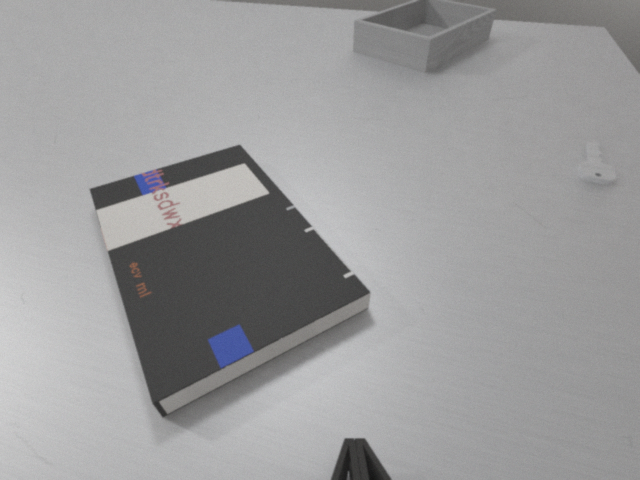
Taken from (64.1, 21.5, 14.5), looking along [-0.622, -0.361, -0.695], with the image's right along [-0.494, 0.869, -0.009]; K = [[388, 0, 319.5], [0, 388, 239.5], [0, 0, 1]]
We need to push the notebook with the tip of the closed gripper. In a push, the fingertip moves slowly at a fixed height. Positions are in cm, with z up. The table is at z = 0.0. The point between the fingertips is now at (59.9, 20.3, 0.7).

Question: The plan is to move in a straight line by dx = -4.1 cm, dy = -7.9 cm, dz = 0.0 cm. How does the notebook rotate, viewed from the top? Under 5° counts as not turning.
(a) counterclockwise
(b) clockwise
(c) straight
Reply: c

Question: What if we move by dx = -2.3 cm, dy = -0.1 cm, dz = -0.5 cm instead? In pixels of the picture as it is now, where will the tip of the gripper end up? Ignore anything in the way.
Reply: (378, 394)
